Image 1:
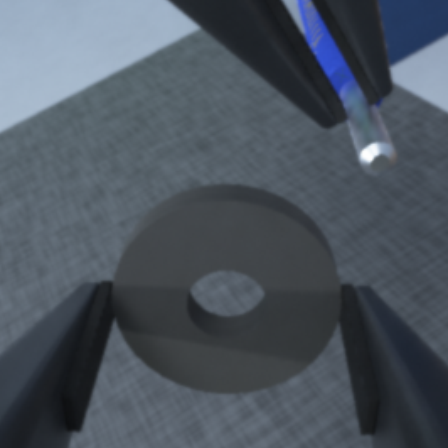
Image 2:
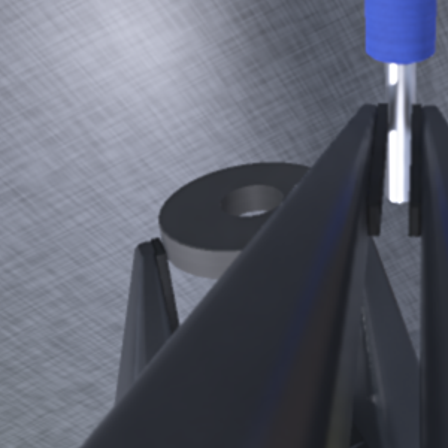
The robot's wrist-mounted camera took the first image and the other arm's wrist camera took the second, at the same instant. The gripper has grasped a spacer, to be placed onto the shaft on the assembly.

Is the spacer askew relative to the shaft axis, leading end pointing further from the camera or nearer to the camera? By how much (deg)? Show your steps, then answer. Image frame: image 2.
Leading end at x=251, y=199
10 mm back along its center line: x=256, y=238
If it were straight, that would be at x=255, y=236
The difference has a component of 1.8 px nearer to the camera
At about 2.64 px/mm, that's 1.8 / 2.64 = 0.7 mm
Its rear end leans asin(0.7 / 10) = 4° that way, so its leading end points further from the camera
=> further, 4°
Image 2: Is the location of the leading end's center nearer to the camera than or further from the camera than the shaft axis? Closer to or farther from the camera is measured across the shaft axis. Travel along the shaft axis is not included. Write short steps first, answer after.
Image 2: leading end at x=251, y=199, shaft at x=399, y=199
Image 1: leading end at x=227, y=284, shaft at x=379, y=163
Let g be the gap along the axis, d the offset away from image 2's camera, and s the offset to the right in image 2
s ≈ -32.0 mm
In image 2 it looks 0.2 mm out along the axis: 0.84 g - 0.54 d - 0.08 s = 0.2
In image 1 it looks 10.3 mm out along the axis: 0.47 g + 0.88 d + 0.02 s = 10.3
Solving: g = 3.9 mm, d = 10.4 mm
=> further
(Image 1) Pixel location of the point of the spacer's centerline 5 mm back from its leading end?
x=227, y=299
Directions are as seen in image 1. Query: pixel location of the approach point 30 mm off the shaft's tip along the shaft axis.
x=417, y=264
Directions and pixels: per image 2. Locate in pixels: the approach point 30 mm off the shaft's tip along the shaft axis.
x=398, y=307
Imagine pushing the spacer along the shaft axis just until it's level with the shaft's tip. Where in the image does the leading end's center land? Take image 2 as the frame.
x=250, y=184
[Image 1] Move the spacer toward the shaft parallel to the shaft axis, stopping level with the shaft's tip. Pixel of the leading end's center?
x=228, y=271
